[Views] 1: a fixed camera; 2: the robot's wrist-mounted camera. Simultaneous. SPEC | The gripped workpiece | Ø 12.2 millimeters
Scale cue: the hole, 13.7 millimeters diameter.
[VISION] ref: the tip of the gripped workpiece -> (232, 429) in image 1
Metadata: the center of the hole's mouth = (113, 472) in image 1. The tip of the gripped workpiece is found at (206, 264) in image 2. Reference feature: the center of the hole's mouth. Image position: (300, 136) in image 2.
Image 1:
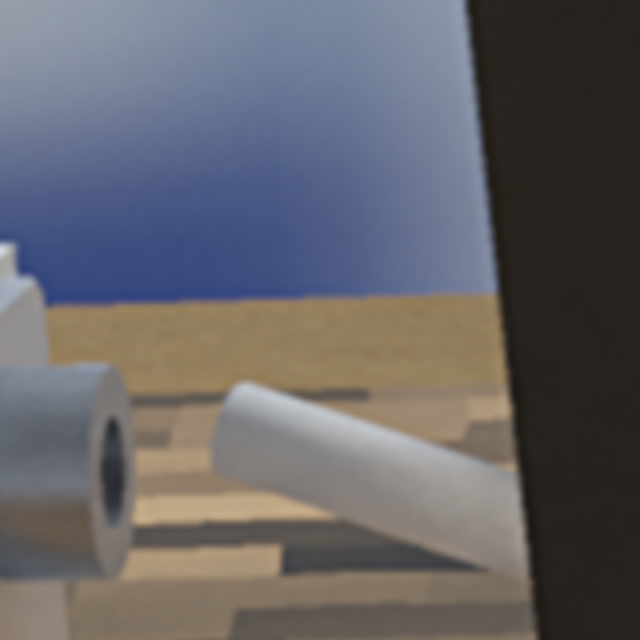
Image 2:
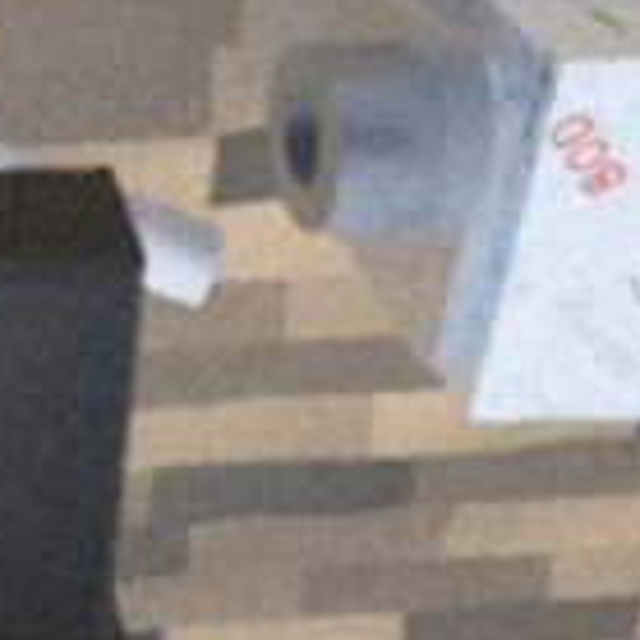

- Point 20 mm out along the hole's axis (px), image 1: (277, 471)
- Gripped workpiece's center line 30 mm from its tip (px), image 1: (446, 502)
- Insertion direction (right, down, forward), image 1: [-0.99, 0.01, 0.14]
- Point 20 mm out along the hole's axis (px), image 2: (155, 138)
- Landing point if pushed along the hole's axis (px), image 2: (279, 263)
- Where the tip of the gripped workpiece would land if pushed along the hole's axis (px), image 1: (149, 430)
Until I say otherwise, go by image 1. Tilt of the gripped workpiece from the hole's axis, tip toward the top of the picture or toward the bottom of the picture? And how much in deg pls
Up, 18 deg
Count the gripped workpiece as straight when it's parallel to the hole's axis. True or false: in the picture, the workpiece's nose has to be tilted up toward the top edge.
False
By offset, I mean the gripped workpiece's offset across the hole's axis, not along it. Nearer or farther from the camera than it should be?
farther
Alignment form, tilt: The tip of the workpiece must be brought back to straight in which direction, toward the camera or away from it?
The tip must be brought back 12° toward the camera.
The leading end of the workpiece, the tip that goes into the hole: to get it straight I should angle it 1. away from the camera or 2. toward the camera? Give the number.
2
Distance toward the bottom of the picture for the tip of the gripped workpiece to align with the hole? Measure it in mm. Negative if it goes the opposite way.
+5
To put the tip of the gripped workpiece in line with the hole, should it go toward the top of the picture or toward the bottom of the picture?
Down
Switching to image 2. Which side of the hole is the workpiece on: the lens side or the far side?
the far side
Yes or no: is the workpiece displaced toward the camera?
No
